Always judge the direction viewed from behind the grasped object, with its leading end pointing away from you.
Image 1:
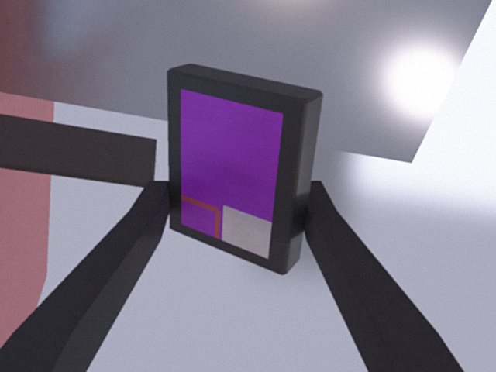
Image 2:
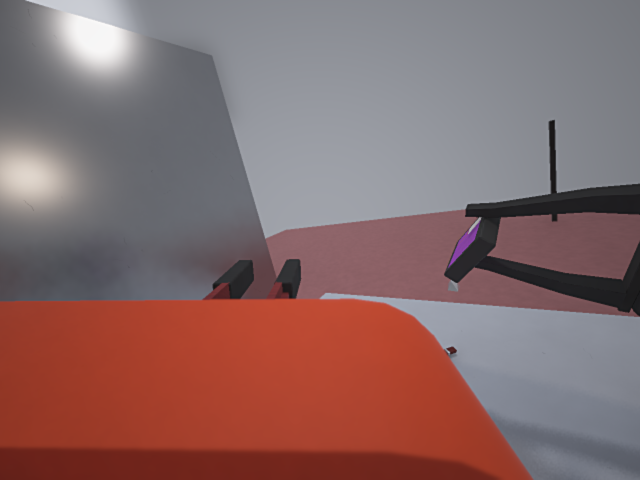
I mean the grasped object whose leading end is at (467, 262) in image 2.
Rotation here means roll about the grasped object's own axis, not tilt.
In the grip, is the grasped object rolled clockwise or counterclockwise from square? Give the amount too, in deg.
Counterclockwise, 30.8°
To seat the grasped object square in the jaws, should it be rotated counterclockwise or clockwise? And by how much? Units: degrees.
Clockwise, 30.8°
